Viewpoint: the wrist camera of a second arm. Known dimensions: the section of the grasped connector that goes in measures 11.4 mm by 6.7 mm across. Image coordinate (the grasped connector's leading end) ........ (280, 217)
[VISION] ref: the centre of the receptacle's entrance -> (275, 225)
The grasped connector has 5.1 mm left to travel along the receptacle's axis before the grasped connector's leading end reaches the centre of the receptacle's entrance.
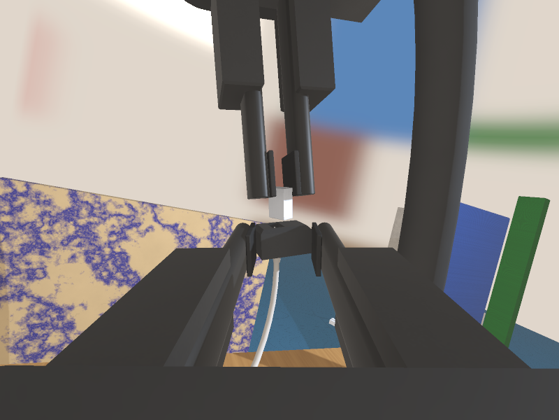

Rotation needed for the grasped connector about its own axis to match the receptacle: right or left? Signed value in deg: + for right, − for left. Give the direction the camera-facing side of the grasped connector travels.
-27
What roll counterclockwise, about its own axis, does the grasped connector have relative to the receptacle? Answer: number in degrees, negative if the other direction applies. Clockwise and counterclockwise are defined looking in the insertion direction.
27
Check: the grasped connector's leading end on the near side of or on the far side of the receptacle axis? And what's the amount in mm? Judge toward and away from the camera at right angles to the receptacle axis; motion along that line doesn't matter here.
Can't tell exactly from this view: somewhere between 13.0 mm to the near side and 1.0 mm to the near side. A closer look or another angle would help.
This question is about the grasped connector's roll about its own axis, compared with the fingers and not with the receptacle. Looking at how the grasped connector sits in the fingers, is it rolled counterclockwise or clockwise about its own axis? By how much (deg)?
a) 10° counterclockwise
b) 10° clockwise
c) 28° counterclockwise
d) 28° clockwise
c
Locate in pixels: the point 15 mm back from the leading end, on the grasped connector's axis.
(280, 190)
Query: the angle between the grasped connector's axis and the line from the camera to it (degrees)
77°
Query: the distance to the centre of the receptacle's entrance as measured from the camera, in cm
14.4 cm
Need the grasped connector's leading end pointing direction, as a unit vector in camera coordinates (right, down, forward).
[0.02, 0.98, 0.19]
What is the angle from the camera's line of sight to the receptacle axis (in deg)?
77°
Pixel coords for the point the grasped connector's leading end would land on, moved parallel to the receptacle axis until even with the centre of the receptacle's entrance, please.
(280, 227)
